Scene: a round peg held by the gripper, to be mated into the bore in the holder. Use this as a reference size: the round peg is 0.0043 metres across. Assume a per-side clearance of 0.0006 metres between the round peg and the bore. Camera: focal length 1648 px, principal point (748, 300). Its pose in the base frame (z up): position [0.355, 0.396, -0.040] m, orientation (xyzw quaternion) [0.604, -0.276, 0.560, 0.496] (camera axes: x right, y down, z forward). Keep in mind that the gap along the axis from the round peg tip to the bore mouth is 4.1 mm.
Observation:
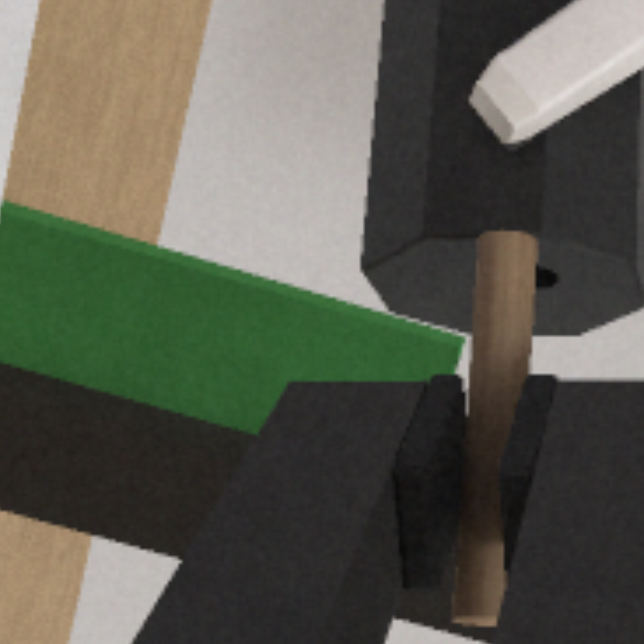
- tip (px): (508, 240)
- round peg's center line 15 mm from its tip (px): (495, 437)
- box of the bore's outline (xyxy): [493, 265, 558, 289]
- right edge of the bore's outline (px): (559, 279)
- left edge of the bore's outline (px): (493, 275)
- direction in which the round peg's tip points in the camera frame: [0.01, -0.94, 0.33]
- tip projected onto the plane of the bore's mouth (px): (510, 190)

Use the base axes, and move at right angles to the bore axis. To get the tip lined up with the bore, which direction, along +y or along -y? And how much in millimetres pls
17.0 mm -y

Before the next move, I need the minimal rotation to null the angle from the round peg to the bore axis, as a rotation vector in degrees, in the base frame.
[-1, 0, -2]

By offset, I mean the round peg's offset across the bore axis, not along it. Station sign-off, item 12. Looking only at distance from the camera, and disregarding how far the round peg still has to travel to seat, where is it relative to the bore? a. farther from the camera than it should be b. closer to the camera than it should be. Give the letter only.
b

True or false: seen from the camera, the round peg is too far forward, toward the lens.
True

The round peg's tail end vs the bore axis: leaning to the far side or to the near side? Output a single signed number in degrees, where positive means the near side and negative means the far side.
-2

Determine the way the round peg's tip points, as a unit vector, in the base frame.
[0.97, 0.04, -0.23]

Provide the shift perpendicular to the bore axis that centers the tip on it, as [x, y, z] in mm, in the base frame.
[0.7, -17.0, 2.8]

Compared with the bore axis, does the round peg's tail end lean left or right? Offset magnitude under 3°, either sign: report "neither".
neither
